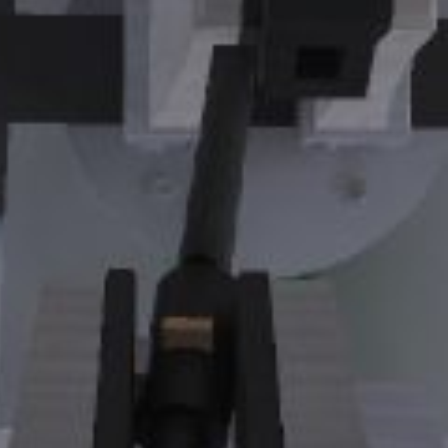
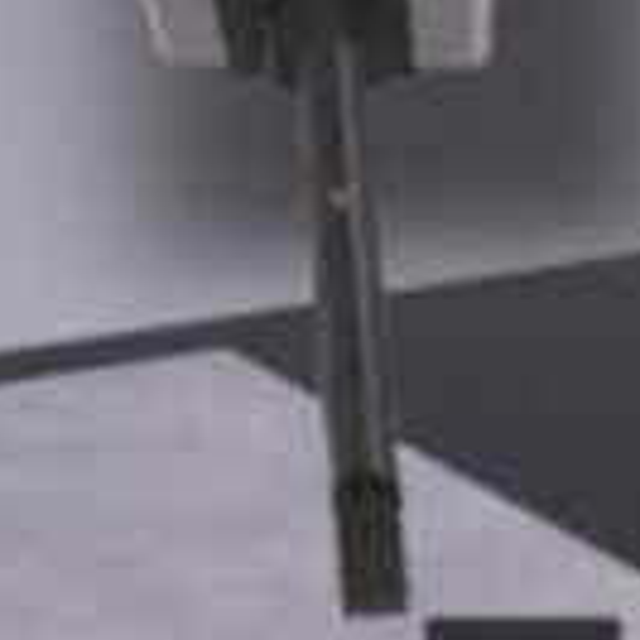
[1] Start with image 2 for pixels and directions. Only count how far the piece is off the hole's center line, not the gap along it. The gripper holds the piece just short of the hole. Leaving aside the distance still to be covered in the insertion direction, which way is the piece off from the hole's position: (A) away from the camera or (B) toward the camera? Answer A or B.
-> A
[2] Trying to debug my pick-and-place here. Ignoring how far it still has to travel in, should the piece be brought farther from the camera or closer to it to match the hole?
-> Closer
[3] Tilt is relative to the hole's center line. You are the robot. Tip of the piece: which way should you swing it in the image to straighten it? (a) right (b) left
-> b
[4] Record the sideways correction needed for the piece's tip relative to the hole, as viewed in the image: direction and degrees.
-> Left, 5°
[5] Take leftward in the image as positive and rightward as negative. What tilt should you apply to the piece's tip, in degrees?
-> 5°
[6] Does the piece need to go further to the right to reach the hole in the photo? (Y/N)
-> Y
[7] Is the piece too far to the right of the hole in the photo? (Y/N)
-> N
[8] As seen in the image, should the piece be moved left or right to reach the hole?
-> Right
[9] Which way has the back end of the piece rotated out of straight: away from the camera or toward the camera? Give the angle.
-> Away from the camera, 15°
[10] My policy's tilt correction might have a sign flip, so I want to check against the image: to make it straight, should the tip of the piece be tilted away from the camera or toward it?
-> The tip should be tilted away from the camera.
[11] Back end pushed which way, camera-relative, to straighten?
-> Toward the camera.
